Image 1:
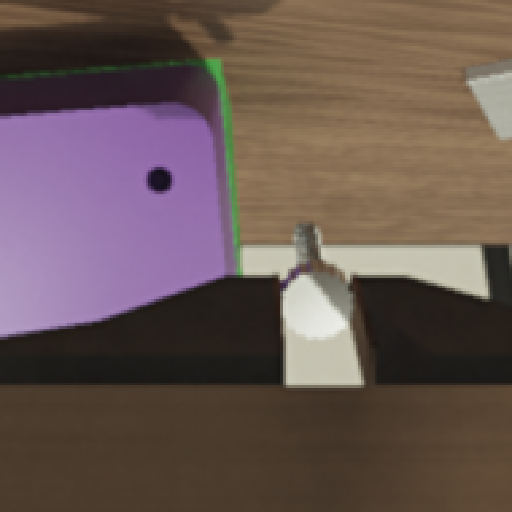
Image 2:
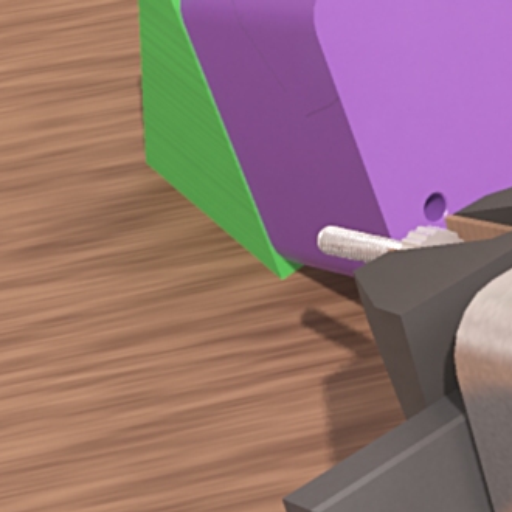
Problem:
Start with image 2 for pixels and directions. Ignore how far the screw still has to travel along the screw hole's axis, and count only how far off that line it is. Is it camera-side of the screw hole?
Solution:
Yes.
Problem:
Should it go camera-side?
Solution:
No.
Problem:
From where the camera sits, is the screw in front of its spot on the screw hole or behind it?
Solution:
in front
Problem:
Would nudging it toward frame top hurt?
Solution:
No
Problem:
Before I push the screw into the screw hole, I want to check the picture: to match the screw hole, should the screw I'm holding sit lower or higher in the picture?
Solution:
higher
